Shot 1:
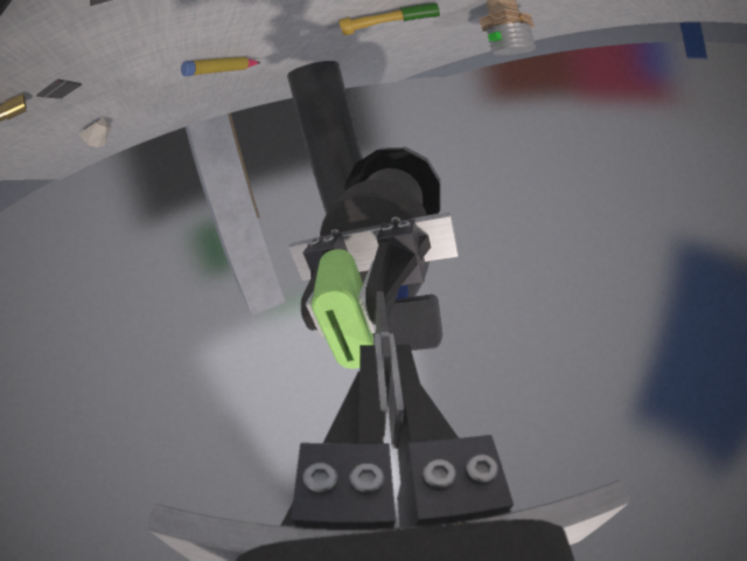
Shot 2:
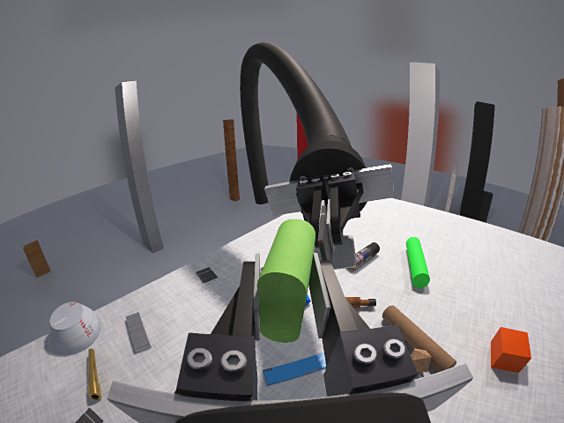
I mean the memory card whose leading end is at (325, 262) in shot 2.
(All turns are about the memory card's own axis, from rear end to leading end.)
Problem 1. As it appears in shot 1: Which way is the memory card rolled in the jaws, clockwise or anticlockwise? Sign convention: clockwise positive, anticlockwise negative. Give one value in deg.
0.0
